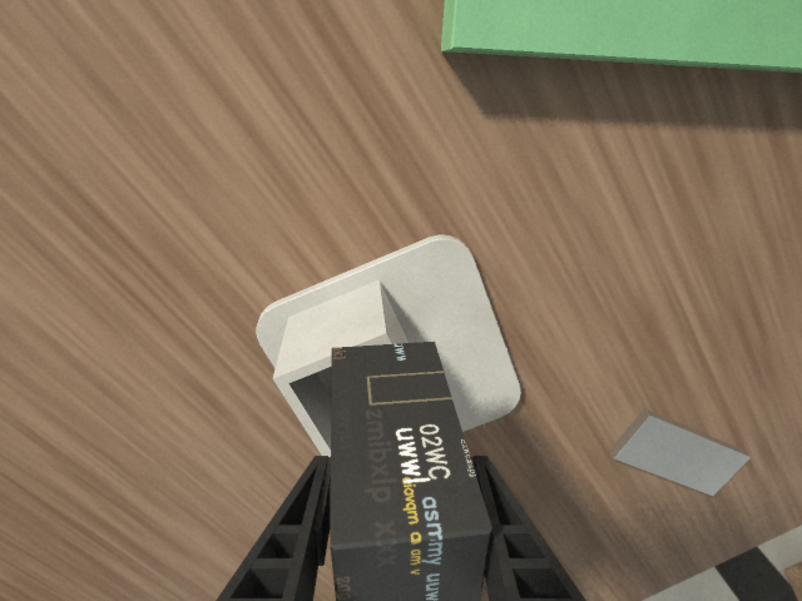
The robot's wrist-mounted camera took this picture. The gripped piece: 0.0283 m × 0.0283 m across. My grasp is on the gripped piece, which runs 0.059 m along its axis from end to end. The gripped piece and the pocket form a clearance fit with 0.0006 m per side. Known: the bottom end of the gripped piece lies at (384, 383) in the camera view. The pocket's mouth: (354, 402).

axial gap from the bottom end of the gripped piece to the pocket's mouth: 5.8 mm
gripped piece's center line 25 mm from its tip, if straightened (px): (390, 442)

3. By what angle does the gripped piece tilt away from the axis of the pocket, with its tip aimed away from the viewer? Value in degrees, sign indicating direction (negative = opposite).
-5

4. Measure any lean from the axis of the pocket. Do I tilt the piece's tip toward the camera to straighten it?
No.

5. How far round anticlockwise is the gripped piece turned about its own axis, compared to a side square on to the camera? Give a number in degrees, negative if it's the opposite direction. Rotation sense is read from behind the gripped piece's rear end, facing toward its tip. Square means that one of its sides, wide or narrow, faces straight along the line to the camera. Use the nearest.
-5
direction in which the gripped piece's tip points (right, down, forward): [-0.12, -0.50, 0.86]

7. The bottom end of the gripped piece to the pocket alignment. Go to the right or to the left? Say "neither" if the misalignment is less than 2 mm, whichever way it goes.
left

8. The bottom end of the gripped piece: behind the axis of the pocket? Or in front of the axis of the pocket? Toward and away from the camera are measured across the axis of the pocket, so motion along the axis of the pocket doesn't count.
in front

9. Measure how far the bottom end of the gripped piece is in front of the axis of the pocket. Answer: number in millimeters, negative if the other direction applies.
10.1

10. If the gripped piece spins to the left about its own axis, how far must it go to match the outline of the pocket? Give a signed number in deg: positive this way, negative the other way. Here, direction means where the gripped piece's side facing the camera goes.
22

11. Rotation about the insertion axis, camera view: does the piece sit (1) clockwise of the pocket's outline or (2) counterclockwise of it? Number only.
1
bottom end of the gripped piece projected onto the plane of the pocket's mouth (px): (382, 372)
